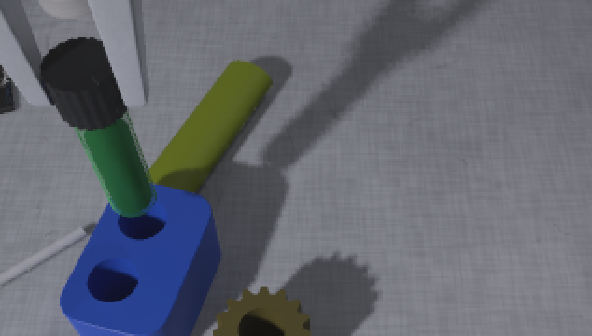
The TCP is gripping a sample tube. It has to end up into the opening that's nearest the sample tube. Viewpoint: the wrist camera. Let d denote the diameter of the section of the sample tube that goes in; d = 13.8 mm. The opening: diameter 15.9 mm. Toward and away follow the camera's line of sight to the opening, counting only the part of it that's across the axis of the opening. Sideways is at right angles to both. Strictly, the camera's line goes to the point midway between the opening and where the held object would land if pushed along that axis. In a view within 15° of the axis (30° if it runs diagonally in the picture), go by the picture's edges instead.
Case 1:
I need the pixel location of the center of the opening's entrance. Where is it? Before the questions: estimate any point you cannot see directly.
[142, 219]
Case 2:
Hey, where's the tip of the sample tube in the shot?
[134, 199]
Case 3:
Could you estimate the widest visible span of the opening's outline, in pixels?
50
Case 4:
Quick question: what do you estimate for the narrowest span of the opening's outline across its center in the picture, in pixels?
39
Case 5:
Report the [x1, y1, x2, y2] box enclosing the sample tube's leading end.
[113, 183, 155, 217]
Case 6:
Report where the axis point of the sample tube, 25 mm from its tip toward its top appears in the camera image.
[110, 141]
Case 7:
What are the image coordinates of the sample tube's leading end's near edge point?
[140, 215]
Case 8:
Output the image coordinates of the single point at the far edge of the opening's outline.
[135, 201]
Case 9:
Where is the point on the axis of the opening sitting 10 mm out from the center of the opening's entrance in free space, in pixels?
[134, 199]
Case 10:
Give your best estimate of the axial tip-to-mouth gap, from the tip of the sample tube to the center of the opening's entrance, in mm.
16
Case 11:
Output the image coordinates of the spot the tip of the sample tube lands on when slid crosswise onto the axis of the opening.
[129, 186]
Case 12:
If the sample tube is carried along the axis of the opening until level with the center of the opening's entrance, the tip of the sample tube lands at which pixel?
[146, 231]
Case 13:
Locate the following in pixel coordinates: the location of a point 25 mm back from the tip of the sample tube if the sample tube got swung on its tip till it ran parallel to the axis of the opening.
[110, 140]
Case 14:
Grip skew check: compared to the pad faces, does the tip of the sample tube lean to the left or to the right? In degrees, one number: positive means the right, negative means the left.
1
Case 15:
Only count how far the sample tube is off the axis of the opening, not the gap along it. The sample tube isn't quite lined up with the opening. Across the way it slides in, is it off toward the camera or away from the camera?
toward
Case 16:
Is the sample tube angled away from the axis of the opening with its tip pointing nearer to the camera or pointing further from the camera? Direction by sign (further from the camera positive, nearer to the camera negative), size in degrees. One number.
1
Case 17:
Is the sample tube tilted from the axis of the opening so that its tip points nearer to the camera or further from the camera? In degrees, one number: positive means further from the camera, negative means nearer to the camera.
1
